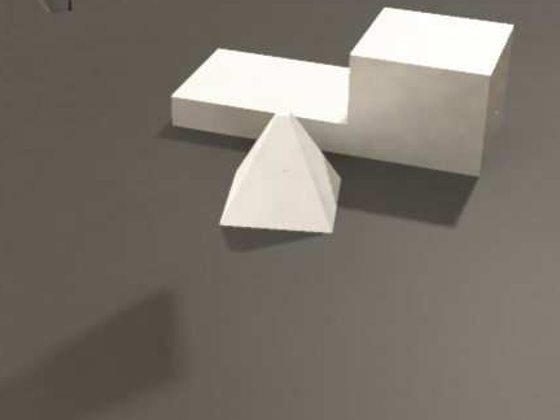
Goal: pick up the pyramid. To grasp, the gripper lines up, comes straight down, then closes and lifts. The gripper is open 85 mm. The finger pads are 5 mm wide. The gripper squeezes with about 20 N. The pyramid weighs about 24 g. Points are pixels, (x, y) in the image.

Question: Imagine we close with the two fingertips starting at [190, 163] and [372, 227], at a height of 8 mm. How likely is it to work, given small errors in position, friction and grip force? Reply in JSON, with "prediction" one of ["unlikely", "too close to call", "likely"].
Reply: {"prediction": "too close to call"}
